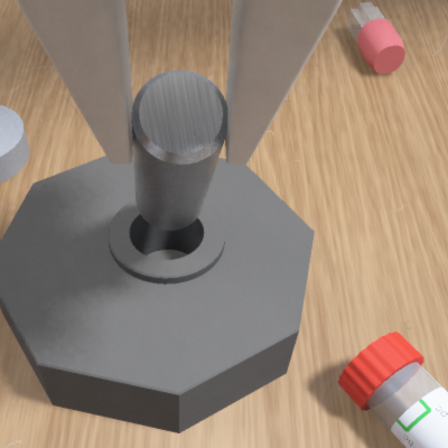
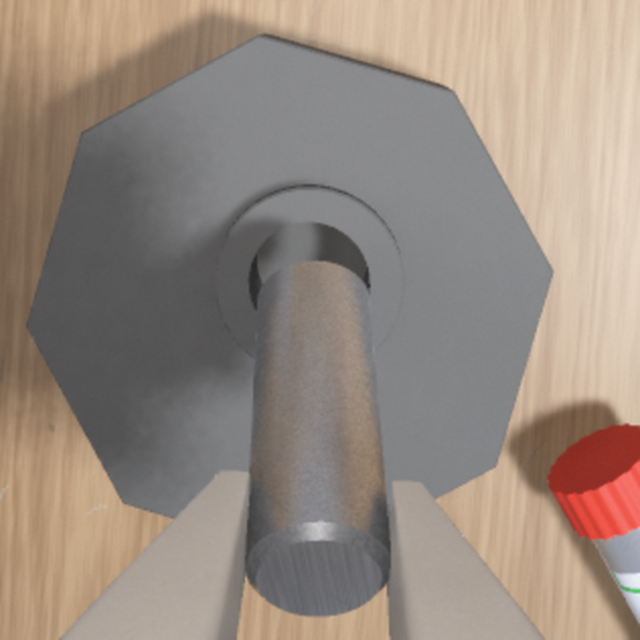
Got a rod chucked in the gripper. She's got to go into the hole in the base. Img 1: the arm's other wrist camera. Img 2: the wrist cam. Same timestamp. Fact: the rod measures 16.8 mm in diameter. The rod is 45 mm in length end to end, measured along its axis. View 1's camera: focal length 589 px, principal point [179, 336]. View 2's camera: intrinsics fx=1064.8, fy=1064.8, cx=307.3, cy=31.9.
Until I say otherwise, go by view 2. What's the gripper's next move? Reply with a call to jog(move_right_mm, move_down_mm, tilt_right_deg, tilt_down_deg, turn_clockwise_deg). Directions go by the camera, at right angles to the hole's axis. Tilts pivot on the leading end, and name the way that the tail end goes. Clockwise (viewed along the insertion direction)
jog(-1.0, 0.5, -2, -29, 0)
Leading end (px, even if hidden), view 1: [169, 198]
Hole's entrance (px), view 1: [166, 231]
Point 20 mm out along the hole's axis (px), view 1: [165, 170]
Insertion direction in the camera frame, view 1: [0.00, 0.56, 0.83]
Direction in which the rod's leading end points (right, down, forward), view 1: [-0.06, 0.09, 0.99]
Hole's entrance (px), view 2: [309, 282]
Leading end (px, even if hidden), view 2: [313, 297]
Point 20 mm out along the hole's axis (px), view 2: [305, 317]
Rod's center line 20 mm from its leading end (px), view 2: [315, 404]
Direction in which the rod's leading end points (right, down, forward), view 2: [-0.01, -0.50, 0.87]
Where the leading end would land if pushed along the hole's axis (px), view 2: [315, 279]
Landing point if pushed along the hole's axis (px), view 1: [170, 230]

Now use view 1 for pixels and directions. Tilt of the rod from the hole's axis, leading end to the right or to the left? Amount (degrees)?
3° left

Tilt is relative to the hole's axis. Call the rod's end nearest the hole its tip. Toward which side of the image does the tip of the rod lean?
Left
